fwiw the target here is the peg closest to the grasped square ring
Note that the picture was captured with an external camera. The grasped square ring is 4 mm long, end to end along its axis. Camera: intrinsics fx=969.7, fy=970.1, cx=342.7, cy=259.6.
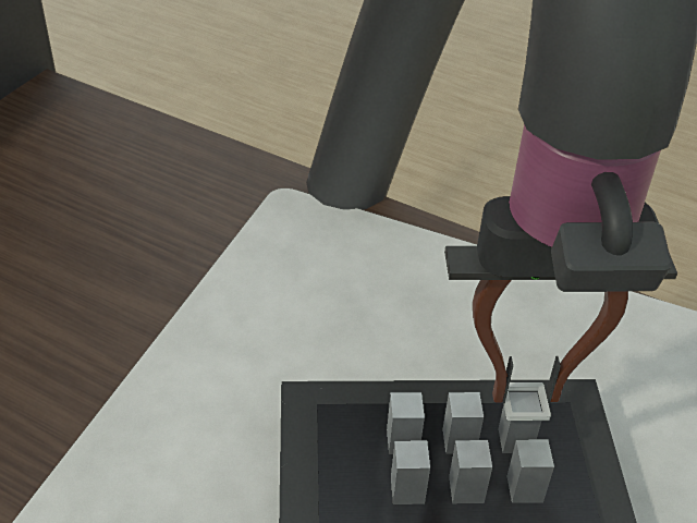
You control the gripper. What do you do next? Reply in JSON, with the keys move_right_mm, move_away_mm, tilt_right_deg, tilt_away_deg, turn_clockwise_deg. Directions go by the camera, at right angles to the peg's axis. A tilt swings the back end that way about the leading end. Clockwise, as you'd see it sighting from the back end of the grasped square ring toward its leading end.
{"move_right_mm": 0.0, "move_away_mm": 0.0, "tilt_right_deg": 0, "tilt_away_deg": 0, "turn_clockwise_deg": 0}
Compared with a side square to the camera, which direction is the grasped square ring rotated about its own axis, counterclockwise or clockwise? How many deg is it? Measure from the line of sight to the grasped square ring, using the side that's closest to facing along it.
21° counterclockwise
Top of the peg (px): (524, 404)
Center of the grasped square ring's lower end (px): (524, 403)
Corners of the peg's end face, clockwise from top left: (506, 392), (537, 392), (542, 416), (511, 417)
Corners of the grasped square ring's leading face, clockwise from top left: (500, 386), (542, 386), (550, 420), (506, 420)
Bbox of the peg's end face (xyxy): [506, 392, 542, 417]
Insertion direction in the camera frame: [-0.03, 0.73, 0.69]
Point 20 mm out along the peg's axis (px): (529, 385)
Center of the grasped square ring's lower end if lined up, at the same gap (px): (524, 403)
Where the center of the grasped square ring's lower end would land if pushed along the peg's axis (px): (524, 404)
